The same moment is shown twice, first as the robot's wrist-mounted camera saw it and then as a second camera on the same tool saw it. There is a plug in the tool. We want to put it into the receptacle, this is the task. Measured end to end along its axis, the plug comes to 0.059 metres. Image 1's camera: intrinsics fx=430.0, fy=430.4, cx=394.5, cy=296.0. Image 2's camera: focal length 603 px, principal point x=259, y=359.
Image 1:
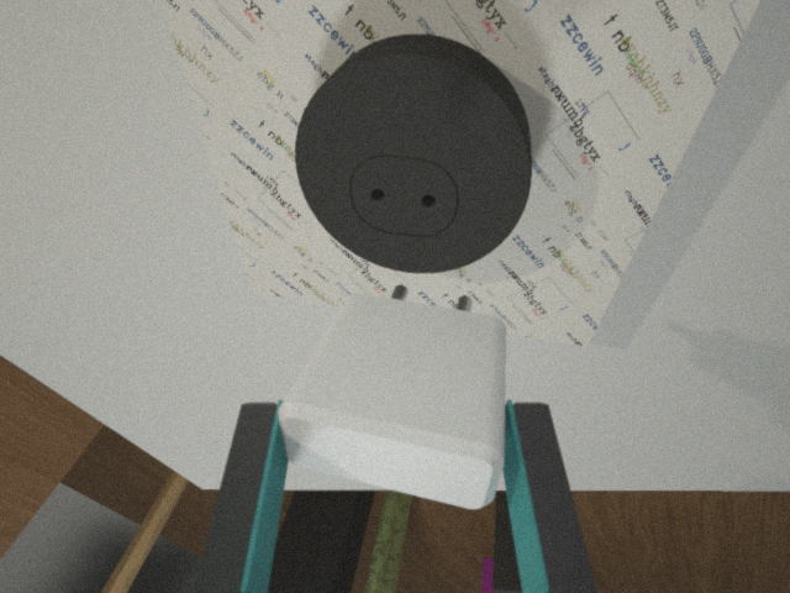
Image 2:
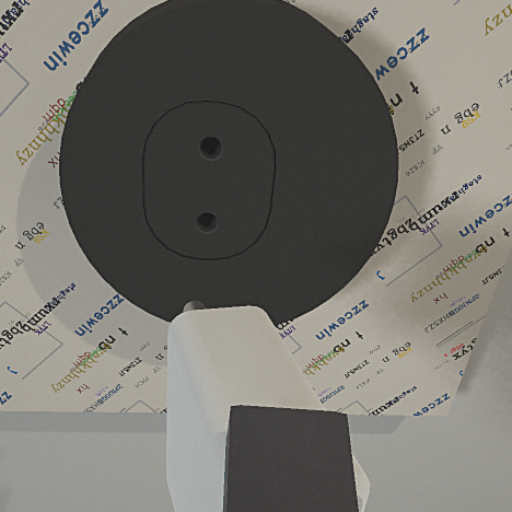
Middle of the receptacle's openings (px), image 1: x=403, y=198
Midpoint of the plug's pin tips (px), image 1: x=433, y=295
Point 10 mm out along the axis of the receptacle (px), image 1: x=397, y=213
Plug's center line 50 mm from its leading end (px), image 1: x=394, y=424
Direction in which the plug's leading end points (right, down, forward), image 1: [0.23, -0.51, 0.83]
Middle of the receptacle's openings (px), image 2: x=209, y=187
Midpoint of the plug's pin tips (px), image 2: x=192, y=348
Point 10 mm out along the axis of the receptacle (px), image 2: x=210, y=202
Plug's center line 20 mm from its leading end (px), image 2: x=216, y=410
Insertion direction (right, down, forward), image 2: [-0.10, -0.60, 0.80]
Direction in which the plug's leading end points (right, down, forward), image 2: [-0.30, -0.57, 0.77]
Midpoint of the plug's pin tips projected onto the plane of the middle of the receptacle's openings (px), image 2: x=190, y=251
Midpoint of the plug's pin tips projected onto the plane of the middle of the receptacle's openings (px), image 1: x=450, y=213
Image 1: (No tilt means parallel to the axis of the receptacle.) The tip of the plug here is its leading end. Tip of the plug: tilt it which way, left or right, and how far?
4° to the left
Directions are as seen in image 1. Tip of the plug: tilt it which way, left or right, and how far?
4° to the left
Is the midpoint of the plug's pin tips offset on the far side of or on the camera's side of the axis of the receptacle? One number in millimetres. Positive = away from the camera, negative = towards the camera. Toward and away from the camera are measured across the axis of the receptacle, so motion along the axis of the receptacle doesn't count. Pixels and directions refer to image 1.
1
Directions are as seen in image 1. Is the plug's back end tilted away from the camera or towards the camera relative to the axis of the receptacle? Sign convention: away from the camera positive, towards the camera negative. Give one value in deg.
-12
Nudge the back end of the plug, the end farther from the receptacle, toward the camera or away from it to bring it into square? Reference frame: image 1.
Away from it
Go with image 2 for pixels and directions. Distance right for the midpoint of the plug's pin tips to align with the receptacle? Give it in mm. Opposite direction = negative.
5
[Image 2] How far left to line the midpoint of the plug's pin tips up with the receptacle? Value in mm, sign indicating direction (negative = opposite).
-5
